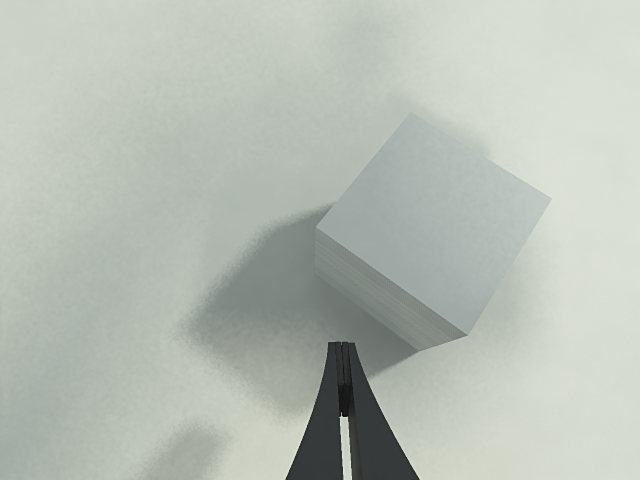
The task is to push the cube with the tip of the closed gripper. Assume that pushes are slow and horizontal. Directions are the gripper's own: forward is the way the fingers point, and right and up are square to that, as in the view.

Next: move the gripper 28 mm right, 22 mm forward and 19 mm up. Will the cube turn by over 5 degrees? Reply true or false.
true

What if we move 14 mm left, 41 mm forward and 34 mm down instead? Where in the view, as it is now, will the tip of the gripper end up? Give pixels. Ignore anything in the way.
(302, 345)

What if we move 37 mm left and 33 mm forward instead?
(244, 296)

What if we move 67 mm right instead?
(536, 360)

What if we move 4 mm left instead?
(329, 357)

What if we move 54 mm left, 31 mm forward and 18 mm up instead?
(196, 259)

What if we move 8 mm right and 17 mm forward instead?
(357, 323)
